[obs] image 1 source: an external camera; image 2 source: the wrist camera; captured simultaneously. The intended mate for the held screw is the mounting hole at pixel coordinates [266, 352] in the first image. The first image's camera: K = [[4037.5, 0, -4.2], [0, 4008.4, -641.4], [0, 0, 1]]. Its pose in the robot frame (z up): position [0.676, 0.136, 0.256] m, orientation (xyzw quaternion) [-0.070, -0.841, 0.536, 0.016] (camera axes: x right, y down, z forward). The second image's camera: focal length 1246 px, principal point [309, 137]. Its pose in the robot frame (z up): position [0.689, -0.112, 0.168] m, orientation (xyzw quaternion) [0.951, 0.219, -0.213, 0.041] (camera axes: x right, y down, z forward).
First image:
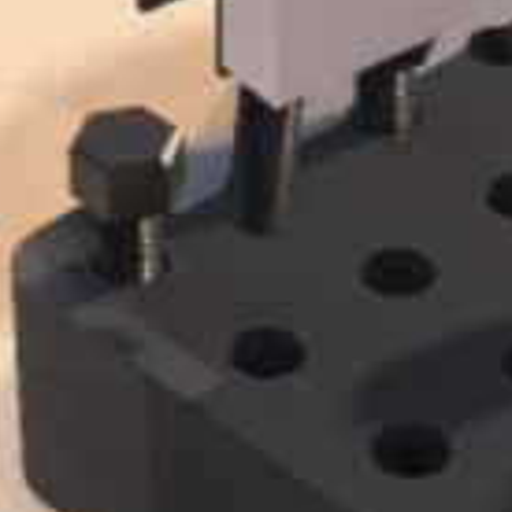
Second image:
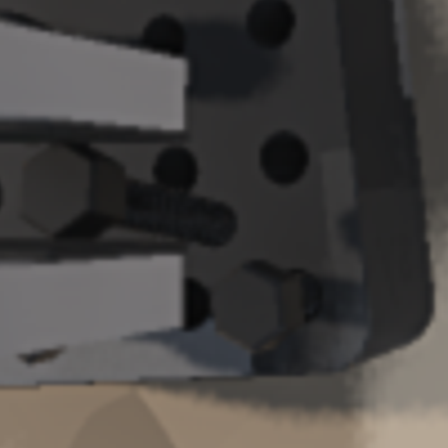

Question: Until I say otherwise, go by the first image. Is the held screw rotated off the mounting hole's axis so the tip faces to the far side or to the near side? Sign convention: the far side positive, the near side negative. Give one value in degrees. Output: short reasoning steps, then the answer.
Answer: If it were straight, the held screw would be seen about 53° from end-on
It's seen about 46° from end-on
Its back end leans 53 - 46 = 7° to the near side, so its tip points to the far side
=> 7
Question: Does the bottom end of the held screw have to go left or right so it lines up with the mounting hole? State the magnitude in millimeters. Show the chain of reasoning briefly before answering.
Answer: Tip at [257, 213], mounting hole at [266, 352]
Gap along the axis ≈ 7.5 mm
Pushed straight in, it lands at [259, 280]
Its miss has a component of 5.1 px left
Scale that way ≈ 11.25 px/mm
Offset = 5.1 / 11.25 = 0.5 mm
=> right, 0.5 mm
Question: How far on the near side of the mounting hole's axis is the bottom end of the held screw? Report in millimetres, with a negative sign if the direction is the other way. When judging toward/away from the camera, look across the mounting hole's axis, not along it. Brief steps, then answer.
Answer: The first image: tip at [257, 213], mounting hole at [266, 352]
The second image: tip at [217, 224], mounting hole at [284, 158]
Let g be the gap along the axis, d the offset away from the first image's camera, and s the offset to the right in the first image
s ≈ -0.5 mm
In the first image it looks 12.1 mm out along the axis: 0.78 g + 0.63 d = 12.1
In the second image it looks 8.3 mm across the axis (down is positive): 0.8 d - 0.59 s = 8.3
Solving: g = 7.4 mm, d = 10.0 mm
=> -10.0
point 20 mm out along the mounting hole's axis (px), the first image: [261, 167]
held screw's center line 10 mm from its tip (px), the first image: [267, 132]
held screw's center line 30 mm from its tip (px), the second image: [75, 192]
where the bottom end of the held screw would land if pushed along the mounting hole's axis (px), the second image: [245, 222]
